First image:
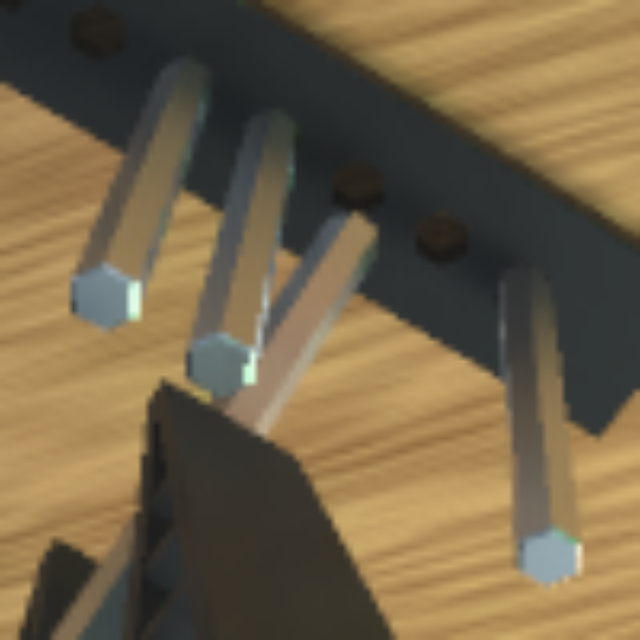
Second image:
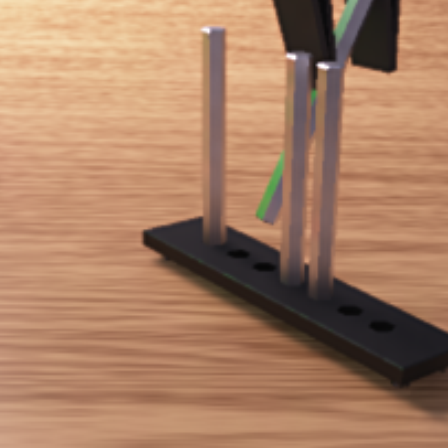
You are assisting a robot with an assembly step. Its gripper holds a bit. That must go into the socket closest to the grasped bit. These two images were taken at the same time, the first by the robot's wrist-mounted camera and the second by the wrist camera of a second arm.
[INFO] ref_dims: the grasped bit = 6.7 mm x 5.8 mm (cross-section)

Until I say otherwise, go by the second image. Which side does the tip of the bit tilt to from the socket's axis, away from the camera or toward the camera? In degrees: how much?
toward, 7 degrees
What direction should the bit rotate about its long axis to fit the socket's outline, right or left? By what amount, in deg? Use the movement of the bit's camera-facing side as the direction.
Unclear from this view: somewhere between 10 degrees left and 18 degrees right. I'd look again from closer, or from another side.
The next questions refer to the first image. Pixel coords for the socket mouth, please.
[357, 188]
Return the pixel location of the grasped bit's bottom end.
[354, 233]
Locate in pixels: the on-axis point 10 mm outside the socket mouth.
[354, 220]
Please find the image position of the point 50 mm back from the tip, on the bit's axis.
[161, 537]
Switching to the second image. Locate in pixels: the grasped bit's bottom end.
[265, 220]
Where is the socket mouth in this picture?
[264, 267]
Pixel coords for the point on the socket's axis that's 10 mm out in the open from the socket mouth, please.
[265, 232]
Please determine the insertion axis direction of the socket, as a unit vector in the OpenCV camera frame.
[-0.05, 0.87, 0.48]
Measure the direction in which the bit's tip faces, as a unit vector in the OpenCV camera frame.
[-0.41, 0.85, 0.33]
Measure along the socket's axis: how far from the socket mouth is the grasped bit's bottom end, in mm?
13.5 mm
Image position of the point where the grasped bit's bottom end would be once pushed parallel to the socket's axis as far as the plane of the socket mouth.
[264, 266]
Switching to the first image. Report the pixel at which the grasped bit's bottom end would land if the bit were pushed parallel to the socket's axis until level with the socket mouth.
[358, 189]
